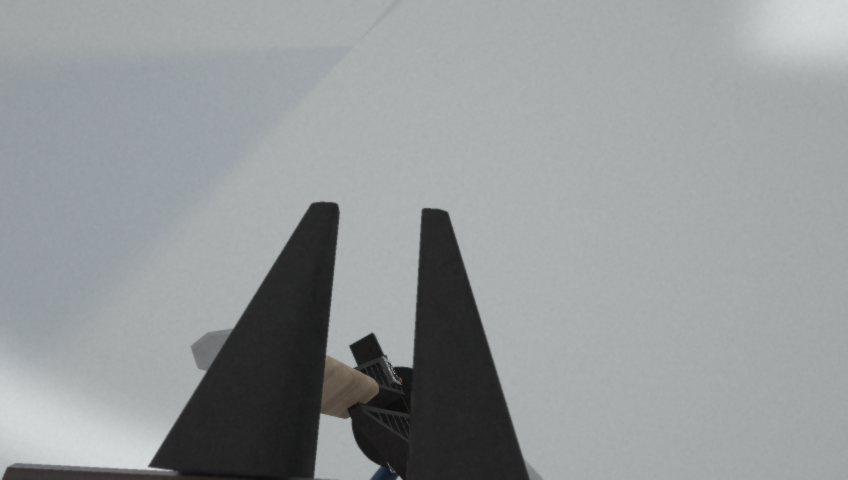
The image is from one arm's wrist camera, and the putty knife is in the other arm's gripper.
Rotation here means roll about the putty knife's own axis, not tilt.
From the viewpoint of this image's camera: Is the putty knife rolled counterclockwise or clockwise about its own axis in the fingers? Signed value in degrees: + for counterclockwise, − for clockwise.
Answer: 10.0
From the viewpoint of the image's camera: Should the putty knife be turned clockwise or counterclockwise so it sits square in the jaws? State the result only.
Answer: clockwise
